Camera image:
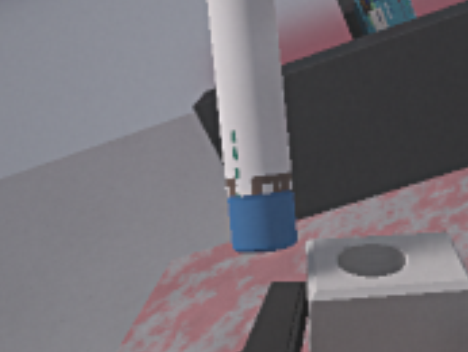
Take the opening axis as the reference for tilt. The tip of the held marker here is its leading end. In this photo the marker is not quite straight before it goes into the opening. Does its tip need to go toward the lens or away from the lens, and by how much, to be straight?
Away from the lens, 20°
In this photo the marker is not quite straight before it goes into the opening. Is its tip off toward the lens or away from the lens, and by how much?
Toward the lens, 20°
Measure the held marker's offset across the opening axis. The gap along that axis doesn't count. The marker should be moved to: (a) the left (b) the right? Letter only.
b
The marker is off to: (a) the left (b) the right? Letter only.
a
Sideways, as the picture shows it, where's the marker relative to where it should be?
Too far left
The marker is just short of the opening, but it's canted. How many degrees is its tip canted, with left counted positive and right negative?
-4°
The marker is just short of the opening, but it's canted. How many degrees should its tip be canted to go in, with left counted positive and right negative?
+4°
